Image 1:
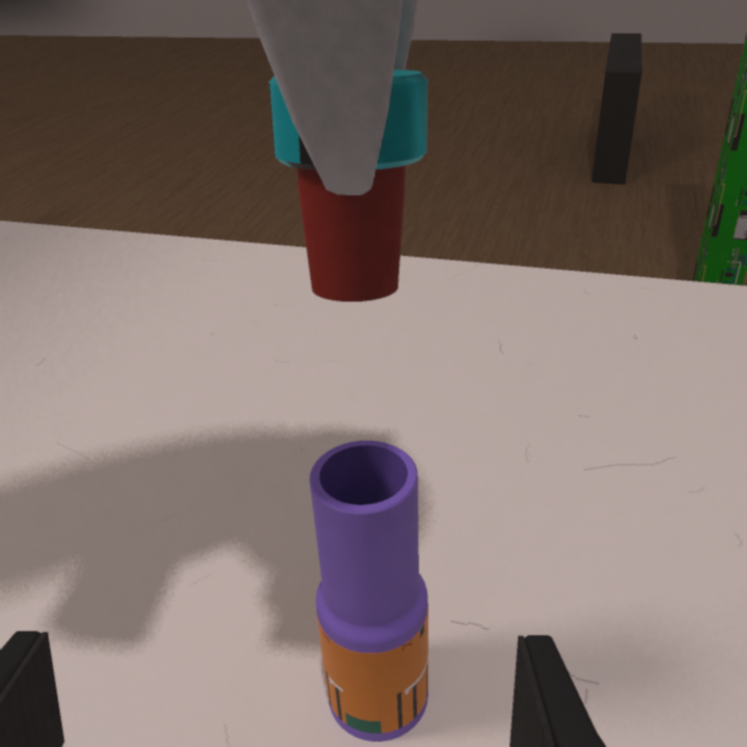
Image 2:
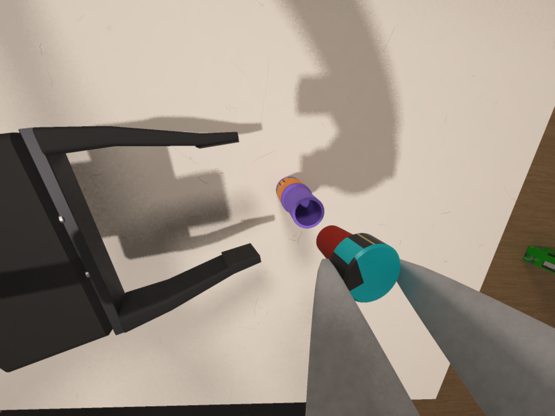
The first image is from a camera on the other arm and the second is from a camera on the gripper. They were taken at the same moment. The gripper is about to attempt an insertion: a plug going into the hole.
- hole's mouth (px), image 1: (363, 473)
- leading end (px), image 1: (355, 287)
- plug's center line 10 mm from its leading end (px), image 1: (353, 232)
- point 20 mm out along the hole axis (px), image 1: (358, 398)
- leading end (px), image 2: (329, 239)
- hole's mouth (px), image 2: (308, 213)
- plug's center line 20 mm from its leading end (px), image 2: (351, 256)
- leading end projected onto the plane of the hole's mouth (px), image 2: (308, 213)
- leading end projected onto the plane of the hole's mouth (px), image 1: (366, 472)
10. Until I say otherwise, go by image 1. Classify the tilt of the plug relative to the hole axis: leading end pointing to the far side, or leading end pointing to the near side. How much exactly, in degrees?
near side, 9.0°
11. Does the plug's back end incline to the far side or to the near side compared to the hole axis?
far side
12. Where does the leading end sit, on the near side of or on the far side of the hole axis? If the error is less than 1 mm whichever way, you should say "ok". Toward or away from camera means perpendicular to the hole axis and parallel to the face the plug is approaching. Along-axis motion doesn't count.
ok
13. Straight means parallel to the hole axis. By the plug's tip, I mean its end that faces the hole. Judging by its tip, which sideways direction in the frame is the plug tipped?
Left
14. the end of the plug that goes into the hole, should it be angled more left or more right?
right
